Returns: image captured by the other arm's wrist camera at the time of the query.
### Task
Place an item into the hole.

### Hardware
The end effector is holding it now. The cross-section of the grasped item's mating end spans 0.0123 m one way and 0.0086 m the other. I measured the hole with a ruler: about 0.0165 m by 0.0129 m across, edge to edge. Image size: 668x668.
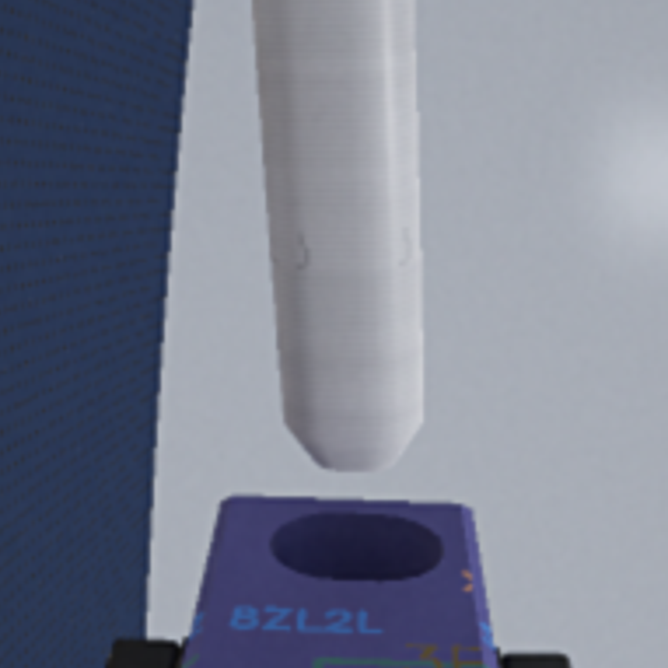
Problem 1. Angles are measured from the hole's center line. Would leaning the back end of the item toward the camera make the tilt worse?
Yes
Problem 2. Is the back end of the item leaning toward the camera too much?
Yes
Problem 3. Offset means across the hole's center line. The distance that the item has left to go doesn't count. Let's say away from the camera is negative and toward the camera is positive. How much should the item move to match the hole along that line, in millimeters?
-3.1 mm
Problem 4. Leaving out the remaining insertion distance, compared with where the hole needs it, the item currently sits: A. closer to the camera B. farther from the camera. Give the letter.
A
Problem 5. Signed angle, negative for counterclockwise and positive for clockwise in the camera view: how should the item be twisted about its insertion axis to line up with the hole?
-11°
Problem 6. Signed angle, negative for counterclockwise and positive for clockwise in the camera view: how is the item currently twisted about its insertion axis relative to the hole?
11°
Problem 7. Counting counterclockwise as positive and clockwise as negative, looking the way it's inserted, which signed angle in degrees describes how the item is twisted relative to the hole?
-11°
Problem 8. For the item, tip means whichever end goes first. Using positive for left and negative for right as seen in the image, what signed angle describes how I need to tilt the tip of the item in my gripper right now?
5°
